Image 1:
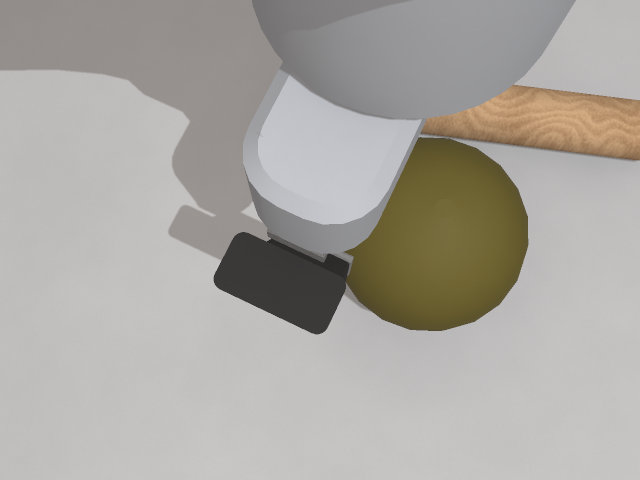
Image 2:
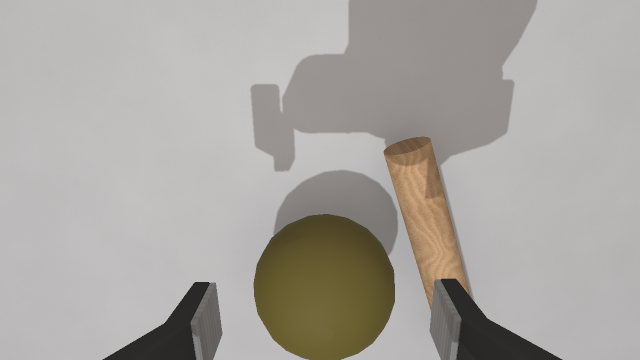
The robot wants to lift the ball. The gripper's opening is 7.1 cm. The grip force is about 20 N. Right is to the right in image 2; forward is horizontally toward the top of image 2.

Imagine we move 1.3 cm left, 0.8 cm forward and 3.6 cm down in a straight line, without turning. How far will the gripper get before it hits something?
All the way
